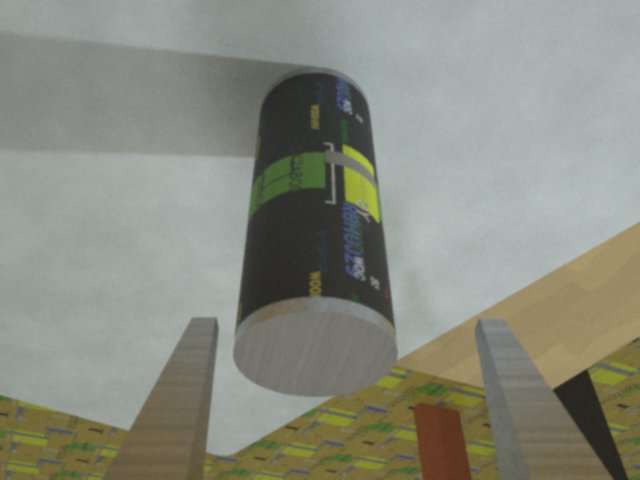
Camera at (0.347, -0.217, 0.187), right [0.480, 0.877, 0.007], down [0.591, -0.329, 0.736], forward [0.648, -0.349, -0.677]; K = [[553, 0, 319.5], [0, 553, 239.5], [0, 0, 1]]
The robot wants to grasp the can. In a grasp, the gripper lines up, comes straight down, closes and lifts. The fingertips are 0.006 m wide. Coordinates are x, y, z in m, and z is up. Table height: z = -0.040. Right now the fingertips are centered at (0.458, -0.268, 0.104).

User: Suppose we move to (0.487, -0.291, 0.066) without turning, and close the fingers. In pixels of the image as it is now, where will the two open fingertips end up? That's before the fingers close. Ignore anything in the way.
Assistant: (227, 290) and (417, 291)

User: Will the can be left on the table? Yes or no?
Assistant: No
